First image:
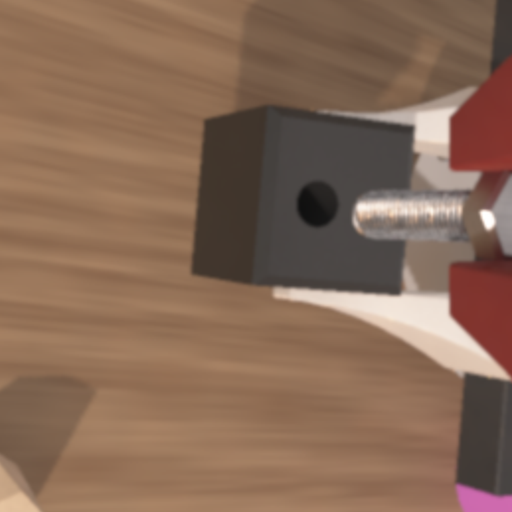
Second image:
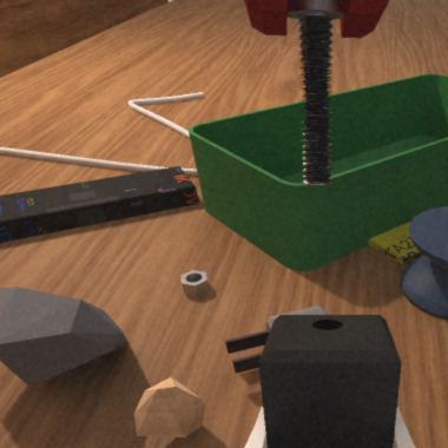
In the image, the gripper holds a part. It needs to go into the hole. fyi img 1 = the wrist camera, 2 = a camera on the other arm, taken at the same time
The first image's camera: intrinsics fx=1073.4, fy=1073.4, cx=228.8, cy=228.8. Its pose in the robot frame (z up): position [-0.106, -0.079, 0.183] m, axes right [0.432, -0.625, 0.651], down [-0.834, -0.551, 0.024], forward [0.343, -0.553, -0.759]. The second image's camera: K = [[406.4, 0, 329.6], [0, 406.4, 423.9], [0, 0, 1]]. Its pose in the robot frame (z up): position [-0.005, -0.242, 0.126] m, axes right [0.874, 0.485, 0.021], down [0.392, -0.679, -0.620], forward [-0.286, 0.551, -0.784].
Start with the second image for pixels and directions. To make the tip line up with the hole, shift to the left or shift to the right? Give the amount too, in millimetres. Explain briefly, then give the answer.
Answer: Tip at (317, 183), hole at (327, 324)
Gap along the axis ≈ 27.2 mm
Pushed straight in, it lands at (319, 317)
Its miss has a component of 8.0 px to the left
Scale that way ≈ 4.32 px/mm
Offset = 8.0 / 4.32 = 1.9 mm
Answer: Right, 1.9 mm
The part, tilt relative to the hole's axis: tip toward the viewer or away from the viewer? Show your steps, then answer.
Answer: Tip at (317, 183)
20 mm back along its center line: (316, 48)
If it were straight, that would be at (315, 51)
The difference has a component of 2.8 px toward the viewer
At about 1.41 px/mm, that's 2.8 / 1.41 = 2.0 mm
Its rear end leans asin(2.0 / 20) = 6° that way, so its tip points away from the viewer
Answer: Away
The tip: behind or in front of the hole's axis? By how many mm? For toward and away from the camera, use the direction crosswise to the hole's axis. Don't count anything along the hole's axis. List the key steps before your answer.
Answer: The second image: tip at (317, 183), hole at (327, 324)
The first image: tip at (371, 214), hole at (317, 204)
Let g be the gap along the axis, d the offset away from the second image's camera, and s the offset to the right in the second image
s ≈ -1.9 mm
In the second image it looks 27.6 mm out along the axis: 0.95 g + 0.32 d = 27.6
In the first image it looks 6.8 mm out along the axis: 0.44 g - 0.9 d + 0.08 s = 6.8
Solving: g = 27.2 mm, d = 5.6 mm
Answer: Behind, 5.6 mm
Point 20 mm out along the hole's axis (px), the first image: (382, 203)
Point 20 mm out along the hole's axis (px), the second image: (327, 226)
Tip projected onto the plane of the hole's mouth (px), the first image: (283, 213)
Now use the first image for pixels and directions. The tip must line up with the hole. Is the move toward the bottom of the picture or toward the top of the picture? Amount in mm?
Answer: Up, 1.4 mm
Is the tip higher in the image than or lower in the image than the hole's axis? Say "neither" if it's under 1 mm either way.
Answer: Lower
